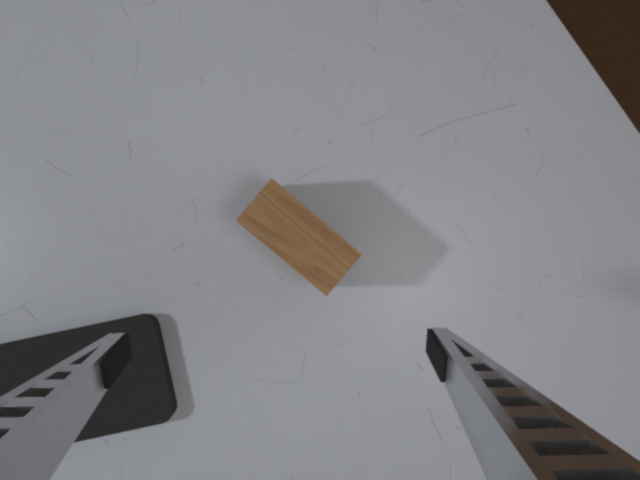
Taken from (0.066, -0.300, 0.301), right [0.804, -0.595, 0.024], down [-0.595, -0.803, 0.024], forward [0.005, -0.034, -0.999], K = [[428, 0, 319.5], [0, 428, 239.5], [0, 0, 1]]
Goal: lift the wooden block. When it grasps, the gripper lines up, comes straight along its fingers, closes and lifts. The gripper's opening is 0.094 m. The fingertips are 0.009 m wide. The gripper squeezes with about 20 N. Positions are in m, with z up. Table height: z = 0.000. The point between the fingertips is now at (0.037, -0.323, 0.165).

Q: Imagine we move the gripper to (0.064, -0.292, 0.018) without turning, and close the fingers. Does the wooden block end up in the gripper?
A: Yes
